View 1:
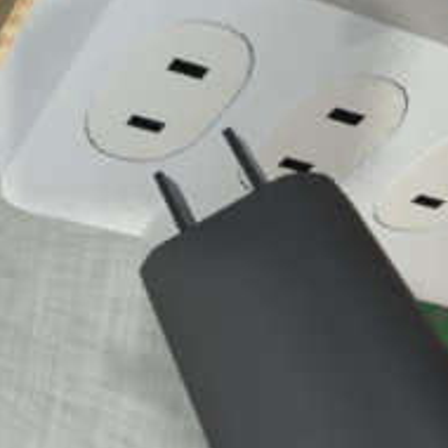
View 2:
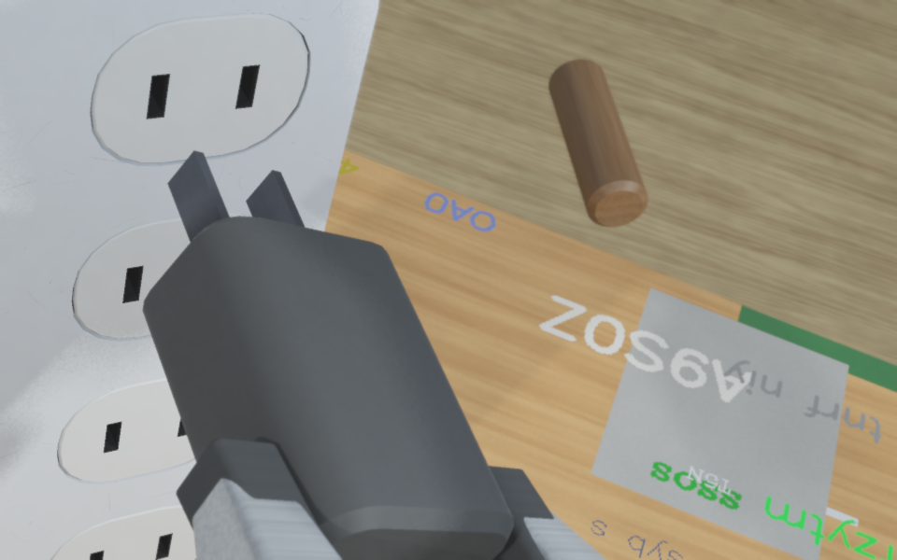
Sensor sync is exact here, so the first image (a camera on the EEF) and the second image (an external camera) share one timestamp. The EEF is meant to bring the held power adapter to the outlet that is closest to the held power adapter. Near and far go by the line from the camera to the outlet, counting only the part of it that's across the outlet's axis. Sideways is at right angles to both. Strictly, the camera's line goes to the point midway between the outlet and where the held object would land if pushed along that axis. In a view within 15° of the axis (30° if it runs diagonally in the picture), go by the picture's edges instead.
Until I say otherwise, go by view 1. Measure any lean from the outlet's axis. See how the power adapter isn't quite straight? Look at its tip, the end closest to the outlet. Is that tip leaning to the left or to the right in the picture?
Left

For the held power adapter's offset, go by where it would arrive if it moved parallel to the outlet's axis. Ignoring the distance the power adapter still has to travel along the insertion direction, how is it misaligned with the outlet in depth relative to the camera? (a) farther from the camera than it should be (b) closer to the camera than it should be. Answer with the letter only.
a

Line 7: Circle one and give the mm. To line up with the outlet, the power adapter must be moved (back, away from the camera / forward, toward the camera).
Forward, toward the camera, 3.5 mm

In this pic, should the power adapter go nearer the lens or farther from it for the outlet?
Nearer

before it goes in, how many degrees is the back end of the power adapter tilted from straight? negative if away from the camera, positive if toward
-6°

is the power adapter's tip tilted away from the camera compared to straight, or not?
no

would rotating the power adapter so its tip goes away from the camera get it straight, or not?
yes

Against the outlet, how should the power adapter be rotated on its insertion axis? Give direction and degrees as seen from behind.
Anticlockwise 24°

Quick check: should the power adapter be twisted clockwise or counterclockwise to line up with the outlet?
counterclockwise
